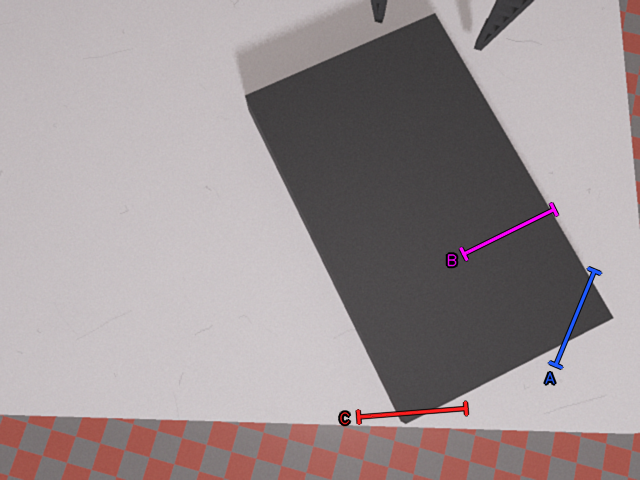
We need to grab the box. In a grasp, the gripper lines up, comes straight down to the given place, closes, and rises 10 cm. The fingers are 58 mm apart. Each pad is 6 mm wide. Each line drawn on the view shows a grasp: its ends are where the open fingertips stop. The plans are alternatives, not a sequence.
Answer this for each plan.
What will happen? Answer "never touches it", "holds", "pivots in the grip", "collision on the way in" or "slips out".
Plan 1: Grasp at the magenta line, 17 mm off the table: collision on the way in
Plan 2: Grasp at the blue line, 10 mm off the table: slips out
